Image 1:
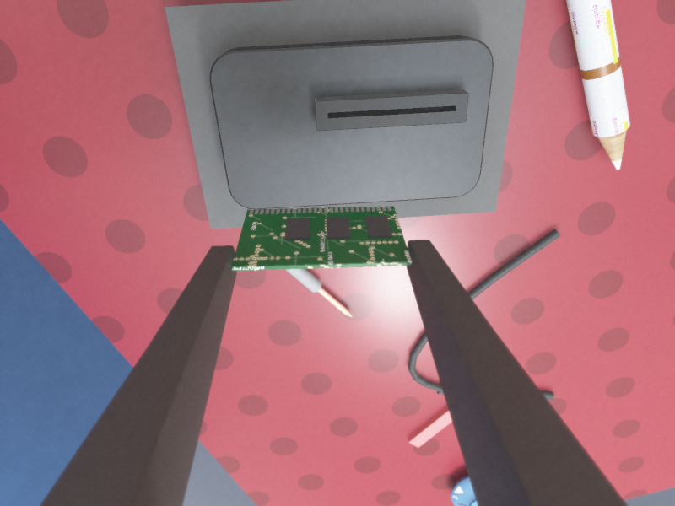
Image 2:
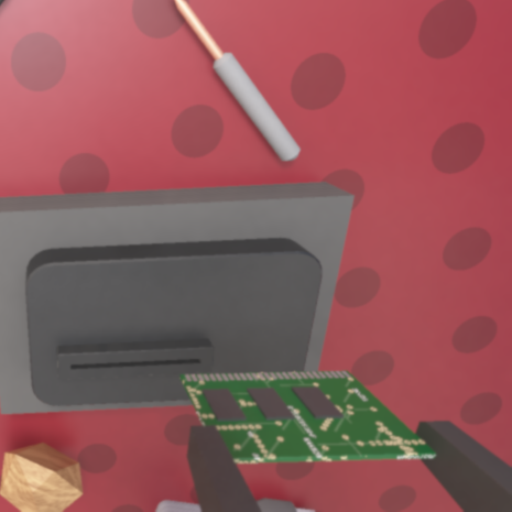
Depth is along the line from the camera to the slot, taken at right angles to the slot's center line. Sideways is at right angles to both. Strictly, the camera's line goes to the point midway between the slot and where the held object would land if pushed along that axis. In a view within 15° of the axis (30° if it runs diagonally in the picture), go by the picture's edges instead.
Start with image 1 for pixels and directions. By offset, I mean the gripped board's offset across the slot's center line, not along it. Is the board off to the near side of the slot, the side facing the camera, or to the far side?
far
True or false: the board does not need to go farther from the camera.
True
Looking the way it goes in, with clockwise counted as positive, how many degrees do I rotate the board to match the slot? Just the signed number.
-2
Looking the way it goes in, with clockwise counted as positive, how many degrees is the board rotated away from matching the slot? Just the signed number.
+2
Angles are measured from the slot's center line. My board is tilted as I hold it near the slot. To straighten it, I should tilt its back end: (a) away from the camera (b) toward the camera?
b
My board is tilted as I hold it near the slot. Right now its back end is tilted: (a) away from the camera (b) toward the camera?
a
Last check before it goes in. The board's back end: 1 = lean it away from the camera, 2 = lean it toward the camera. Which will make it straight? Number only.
2
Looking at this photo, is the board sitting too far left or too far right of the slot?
It's sitting too far left.
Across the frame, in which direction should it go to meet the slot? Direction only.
right
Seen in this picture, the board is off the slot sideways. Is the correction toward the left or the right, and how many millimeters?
Toward the right, 38.5 mm
